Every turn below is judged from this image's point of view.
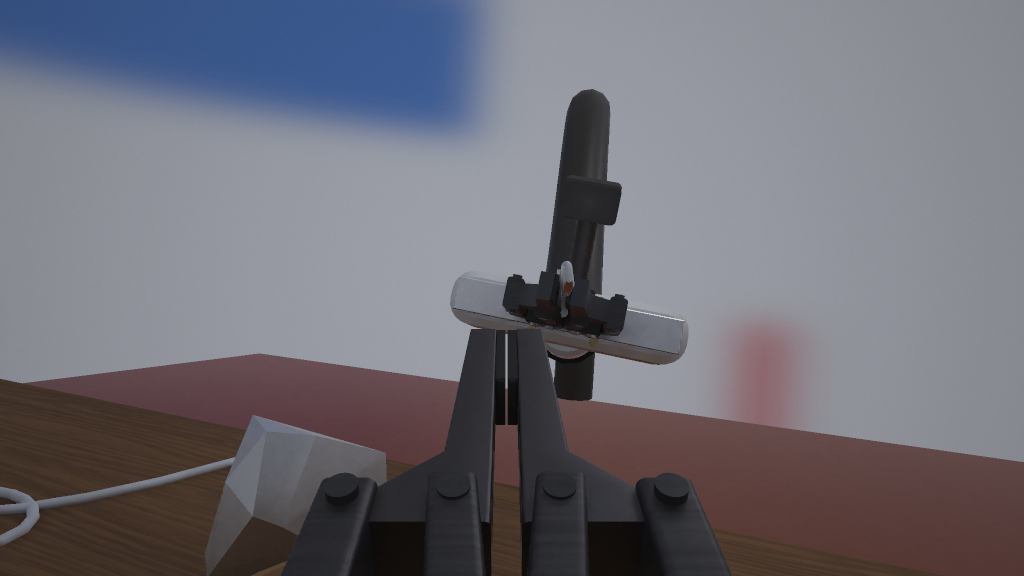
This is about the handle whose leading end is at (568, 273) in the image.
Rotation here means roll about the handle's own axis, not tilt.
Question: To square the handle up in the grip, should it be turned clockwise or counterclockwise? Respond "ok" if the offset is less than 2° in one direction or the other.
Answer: clockwise
